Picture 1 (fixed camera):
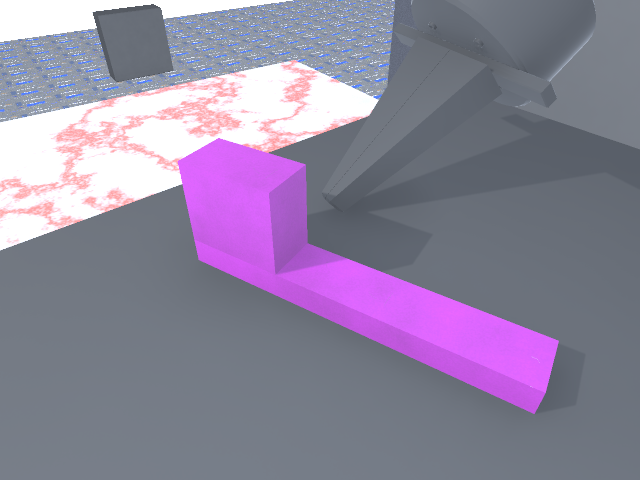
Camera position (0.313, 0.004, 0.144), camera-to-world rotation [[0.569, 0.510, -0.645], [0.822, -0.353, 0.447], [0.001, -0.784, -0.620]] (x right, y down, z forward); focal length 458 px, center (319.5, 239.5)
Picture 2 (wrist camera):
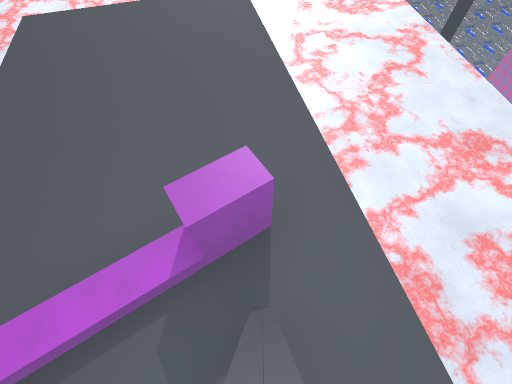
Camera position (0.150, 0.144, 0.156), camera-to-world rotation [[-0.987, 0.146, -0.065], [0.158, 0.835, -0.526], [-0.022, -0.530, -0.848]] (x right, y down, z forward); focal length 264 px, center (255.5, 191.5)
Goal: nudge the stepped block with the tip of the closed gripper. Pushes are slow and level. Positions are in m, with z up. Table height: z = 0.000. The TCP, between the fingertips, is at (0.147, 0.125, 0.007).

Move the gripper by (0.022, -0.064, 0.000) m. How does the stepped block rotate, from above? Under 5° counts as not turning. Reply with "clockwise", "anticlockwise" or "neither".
anticlockwise
